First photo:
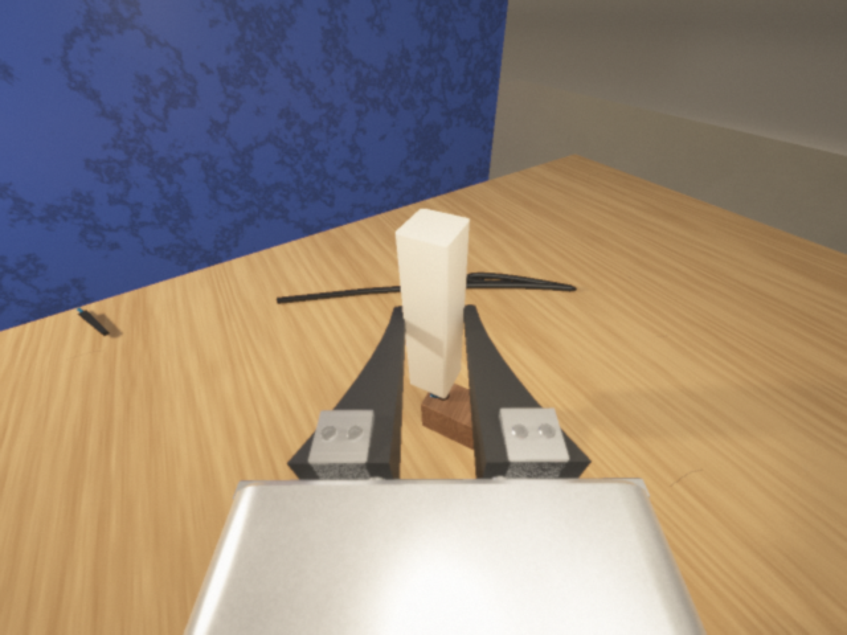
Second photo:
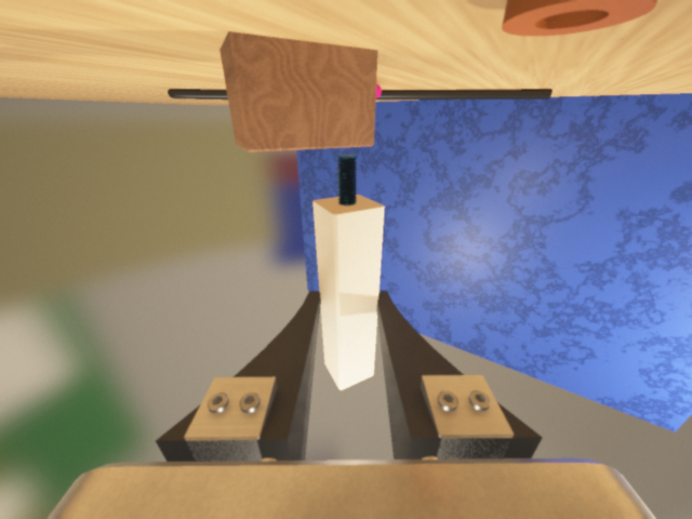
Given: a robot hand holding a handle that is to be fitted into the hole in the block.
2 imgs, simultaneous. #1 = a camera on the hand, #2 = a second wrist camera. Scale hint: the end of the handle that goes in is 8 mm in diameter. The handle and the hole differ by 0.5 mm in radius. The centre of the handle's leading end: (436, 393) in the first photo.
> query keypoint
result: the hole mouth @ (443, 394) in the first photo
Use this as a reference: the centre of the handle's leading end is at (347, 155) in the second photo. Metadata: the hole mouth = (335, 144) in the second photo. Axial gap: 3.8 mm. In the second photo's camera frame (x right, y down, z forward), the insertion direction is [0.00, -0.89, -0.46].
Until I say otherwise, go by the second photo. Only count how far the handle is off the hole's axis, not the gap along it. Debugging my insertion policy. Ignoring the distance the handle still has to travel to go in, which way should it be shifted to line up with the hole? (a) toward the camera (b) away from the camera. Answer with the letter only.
b
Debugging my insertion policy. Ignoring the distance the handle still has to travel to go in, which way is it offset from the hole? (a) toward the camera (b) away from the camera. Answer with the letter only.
a
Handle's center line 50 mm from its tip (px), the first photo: (435, 341)
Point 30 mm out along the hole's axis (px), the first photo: (443, 366)
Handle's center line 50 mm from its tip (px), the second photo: (347, 267)
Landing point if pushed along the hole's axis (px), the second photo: (347, 145)
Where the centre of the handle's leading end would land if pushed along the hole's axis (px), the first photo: (436, 396)
